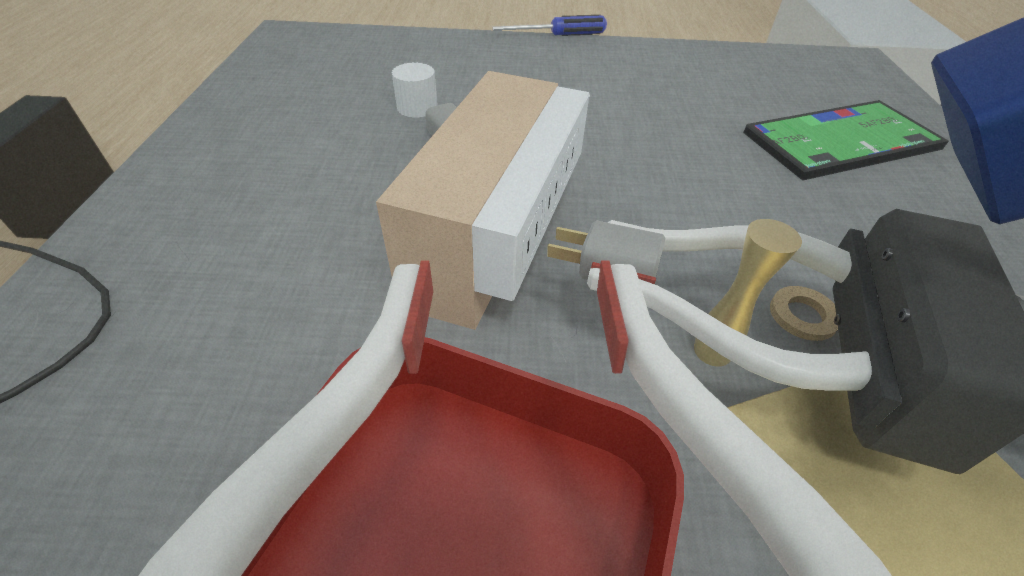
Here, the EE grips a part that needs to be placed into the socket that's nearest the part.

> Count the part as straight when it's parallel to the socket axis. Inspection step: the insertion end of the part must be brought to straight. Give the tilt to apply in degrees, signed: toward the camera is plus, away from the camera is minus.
3.3°

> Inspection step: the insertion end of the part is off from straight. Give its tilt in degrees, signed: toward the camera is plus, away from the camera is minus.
-3.3°

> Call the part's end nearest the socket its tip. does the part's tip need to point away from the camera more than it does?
no
